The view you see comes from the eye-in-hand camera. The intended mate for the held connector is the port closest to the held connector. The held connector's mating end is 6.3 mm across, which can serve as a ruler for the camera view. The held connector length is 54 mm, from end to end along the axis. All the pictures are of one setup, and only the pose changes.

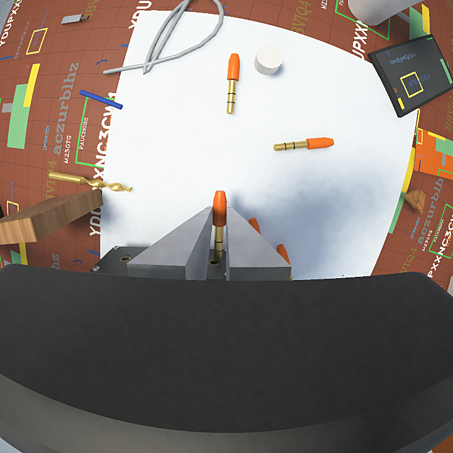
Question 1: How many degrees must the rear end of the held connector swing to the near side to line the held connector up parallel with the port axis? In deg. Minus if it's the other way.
-5
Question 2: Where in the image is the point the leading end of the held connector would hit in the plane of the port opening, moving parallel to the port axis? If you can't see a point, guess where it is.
(218, 261)

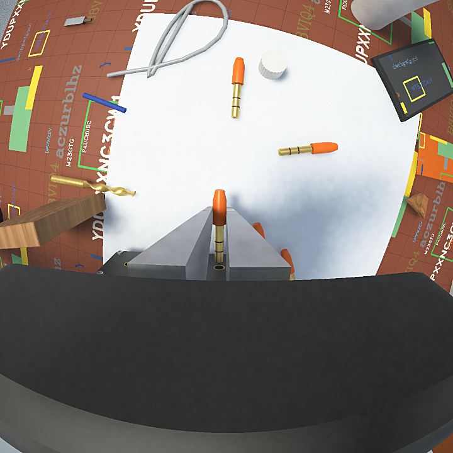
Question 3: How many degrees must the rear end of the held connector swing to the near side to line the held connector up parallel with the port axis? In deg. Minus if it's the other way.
0
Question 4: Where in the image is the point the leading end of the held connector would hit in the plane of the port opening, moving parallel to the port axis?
(219, 267)

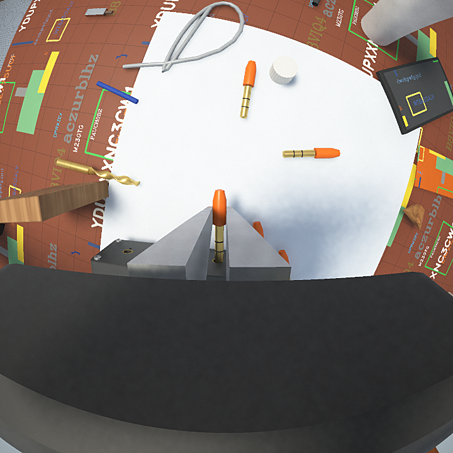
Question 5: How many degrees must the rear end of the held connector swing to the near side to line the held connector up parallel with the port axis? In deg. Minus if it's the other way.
-3
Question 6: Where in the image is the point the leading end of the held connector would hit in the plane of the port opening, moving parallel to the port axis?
(219, 262)

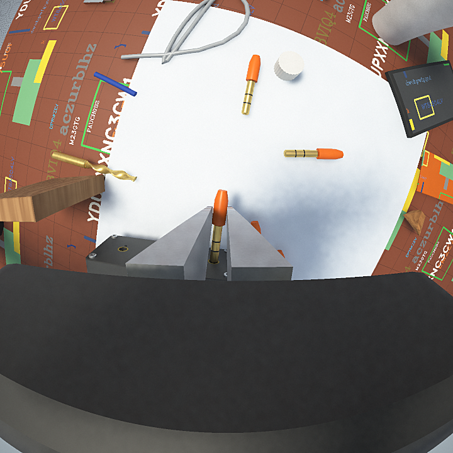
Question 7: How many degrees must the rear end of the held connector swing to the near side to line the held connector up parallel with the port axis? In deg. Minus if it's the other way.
0
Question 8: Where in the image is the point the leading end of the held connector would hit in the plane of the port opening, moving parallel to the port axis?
(213, 261)

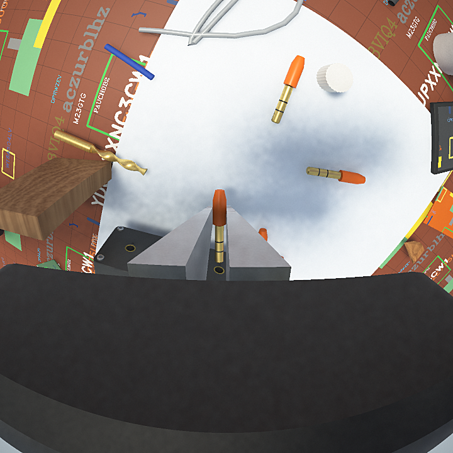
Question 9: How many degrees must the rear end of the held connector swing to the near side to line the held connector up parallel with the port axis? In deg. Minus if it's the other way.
11
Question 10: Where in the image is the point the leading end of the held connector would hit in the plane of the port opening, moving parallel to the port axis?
(216, 270)

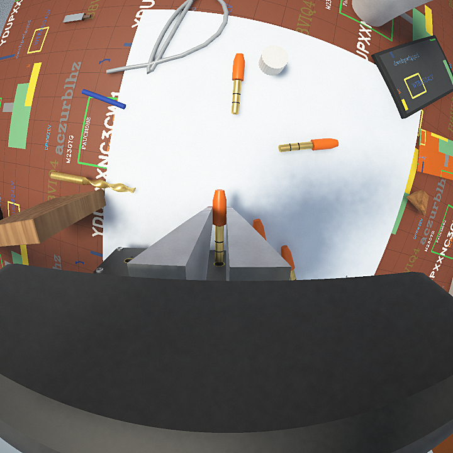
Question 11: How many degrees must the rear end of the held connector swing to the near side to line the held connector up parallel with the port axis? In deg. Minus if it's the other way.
0
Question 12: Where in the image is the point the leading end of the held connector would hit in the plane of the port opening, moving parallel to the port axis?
(219, 263)

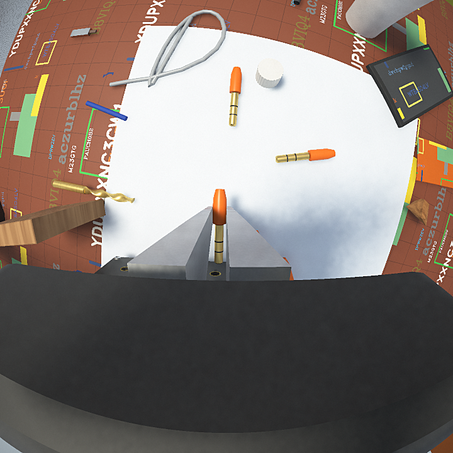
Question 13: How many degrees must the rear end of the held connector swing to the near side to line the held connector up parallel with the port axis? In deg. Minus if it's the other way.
0
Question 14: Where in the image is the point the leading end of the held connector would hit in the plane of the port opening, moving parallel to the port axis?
(218, 273)

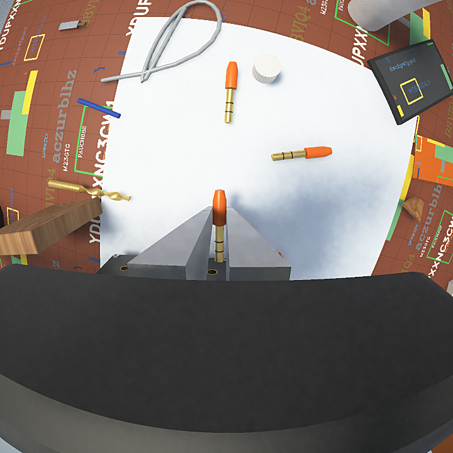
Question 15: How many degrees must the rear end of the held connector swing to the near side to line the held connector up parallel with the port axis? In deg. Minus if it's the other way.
0
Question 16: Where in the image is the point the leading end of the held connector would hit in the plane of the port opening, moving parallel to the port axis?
(219, 272)
